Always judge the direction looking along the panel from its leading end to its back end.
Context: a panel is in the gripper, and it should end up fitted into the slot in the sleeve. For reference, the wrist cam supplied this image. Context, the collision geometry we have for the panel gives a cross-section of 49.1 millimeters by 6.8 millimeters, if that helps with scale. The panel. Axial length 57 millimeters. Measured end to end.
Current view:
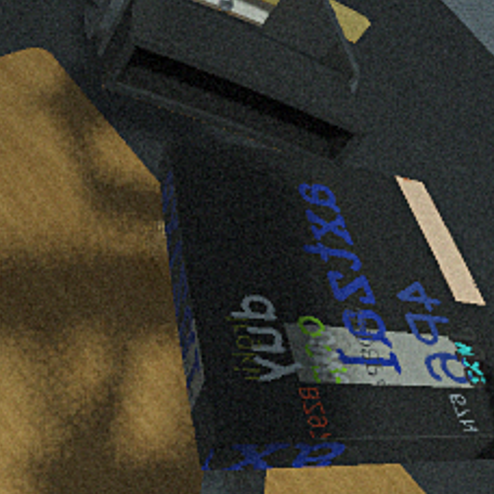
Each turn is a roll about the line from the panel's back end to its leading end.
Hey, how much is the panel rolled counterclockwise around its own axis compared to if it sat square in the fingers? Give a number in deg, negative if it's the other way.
29
